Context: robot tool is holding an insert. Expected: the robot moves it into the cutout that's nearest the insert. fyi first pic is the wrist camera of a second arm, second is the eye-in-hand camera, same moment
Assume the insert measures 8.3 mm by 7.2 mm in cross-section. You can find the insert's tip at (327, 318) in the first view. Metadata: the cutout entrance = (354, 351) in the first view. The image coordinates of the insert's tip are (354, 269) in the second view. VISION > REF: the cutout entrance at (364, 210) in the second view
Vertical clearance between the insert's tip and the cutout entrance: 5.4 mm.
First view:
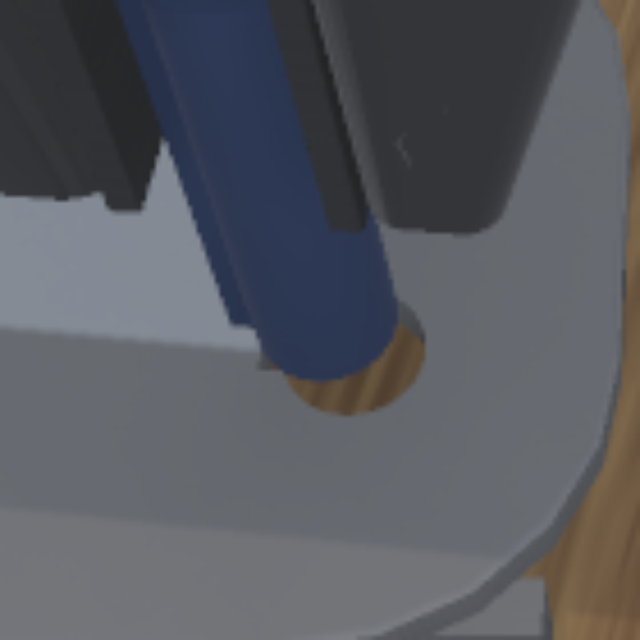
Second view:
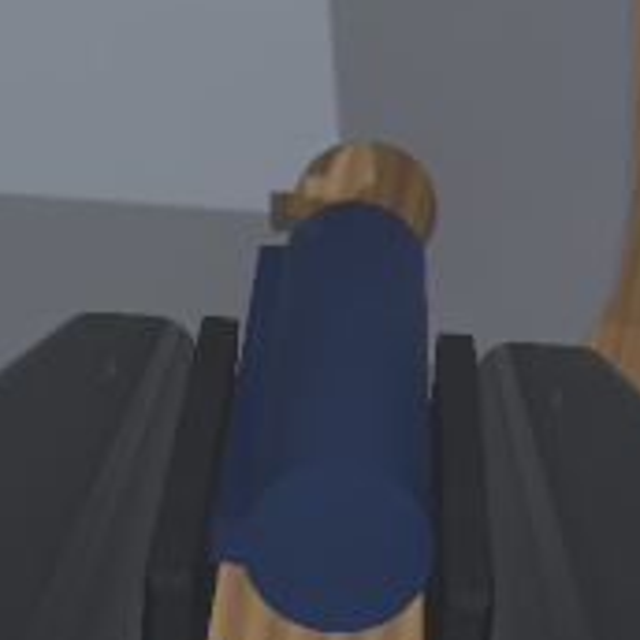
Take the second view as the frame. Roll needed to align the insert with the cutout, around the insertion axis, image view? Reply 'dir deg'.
ccw 5.8

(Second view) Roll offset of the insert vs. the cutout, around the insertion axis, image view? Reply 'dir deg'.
cw 5.8

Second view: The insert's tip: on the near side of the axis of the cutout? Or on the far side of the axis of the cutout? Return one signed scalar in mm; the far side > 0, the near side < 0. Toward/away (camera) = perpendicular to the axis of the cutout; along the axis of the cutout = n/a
+1.3

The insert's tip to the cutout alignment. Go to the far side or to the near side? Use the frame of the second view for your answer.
near side

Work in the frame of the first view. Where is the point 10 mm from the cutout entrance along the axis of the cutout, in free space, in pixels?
(325, 248)

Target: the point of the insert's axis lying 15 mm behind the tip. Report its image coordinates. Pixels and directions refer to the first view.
(277, 149)

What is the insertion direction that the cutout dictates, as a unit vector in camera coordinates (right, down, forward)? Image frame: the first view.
[0.05, 0.58, 0.81]

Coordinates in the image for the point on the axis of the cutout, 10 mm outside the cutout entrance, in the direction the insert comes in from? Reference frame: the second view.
(361, 279)

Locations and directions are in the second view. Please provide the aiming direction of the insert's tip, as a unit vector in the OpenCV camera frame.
[0.03, -0.42, 0.91]

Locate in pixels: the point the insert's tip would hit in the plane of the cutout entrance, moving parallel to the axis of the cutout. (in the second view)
(356, 232)

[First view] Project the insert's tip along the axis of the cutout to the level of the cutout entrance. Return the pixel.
(342, 371)
